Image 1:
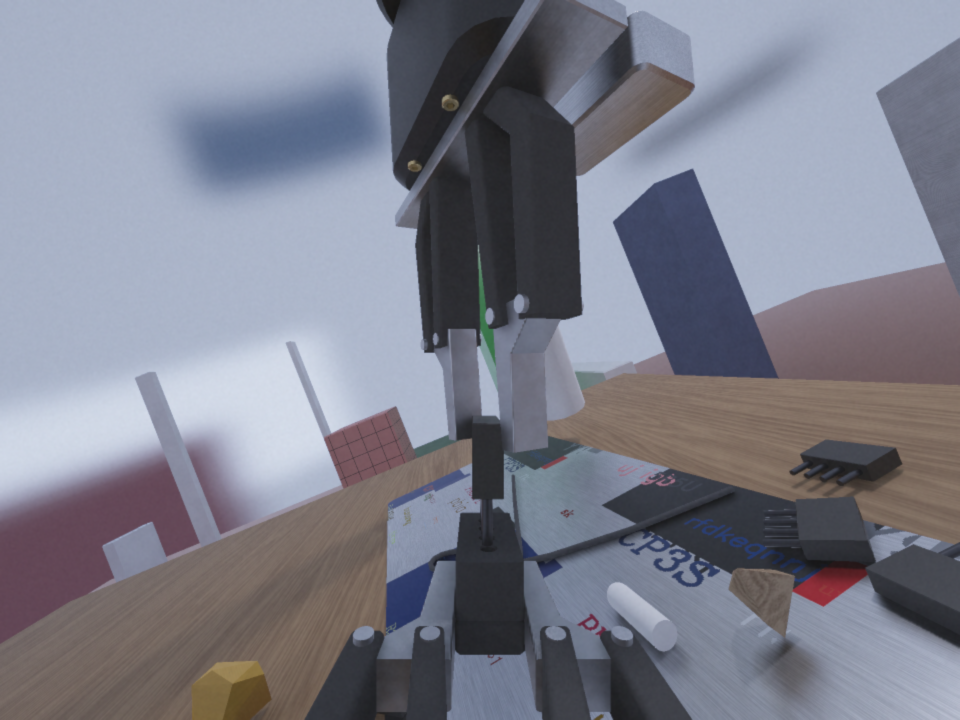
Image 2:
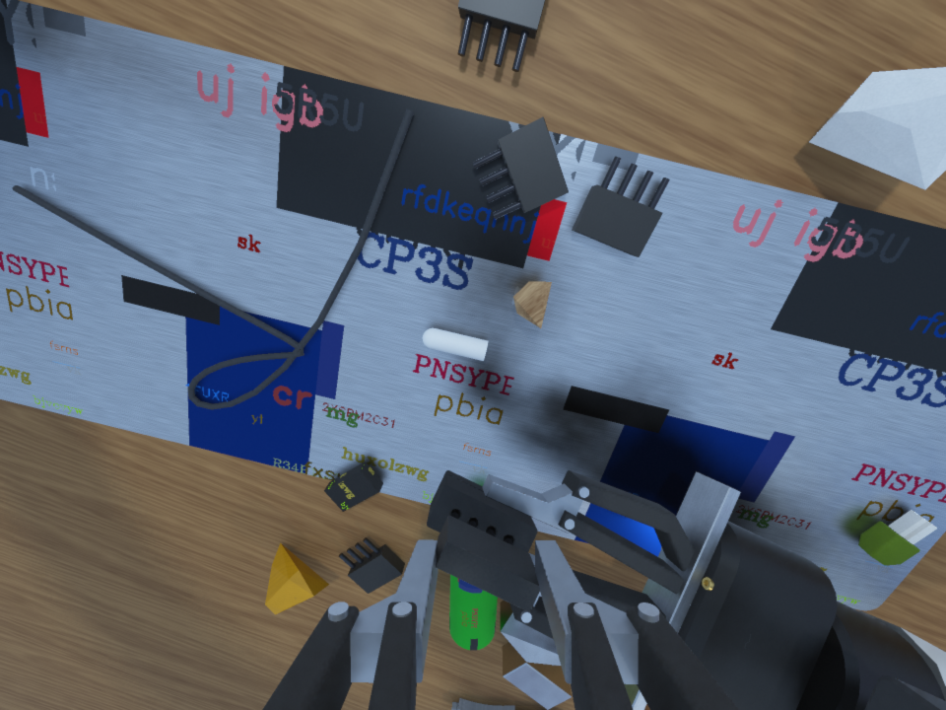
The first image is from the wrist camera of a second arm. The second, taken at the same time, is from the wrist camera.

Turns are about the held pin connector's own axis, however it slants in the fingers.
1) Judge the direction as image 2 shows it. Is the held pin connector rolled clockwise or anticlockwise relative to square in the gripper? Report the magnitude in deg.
clockwise, 26.1 degrees

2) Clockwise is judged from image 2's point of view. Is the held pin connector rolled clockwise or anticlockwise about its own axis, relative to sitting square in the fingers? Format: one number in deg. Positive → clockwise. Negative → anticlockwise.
26.1
